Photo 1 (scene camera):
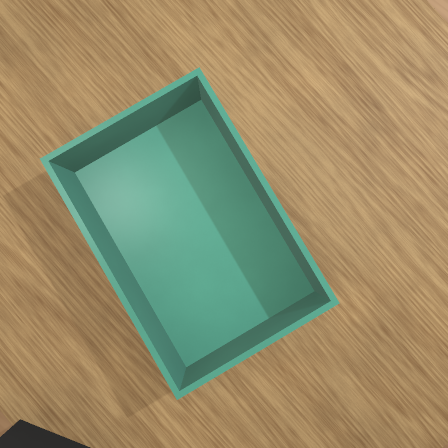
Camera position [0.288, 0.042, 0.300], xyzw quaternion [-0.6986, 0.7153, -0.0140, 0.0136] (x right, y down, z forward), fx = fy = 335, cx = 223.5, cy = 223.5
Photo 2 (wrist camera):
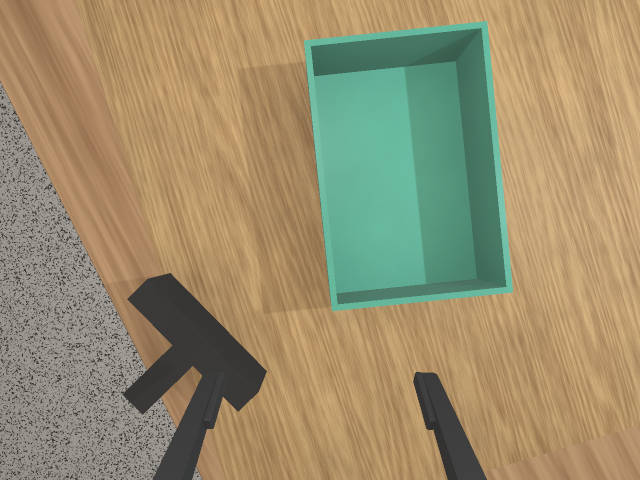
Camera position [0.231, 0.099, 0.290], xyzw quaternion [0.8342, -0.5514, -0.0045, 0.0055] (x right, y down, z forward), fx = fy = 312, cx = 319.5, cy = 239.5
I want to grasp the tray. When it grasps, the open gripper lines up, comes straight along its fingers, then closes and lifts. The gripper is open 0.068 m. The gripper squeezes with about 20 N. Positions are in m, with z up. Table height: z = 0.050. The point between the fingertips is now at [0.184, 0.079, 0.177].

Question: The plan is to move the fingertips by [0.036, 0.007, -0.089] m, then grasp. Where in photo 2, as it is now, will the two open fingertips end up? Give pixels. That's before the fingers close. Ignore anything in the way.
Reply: [279, 258] and [384, 258]

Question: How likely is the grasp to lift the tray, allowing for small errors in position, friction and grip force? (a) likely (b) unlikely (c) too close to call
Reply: c
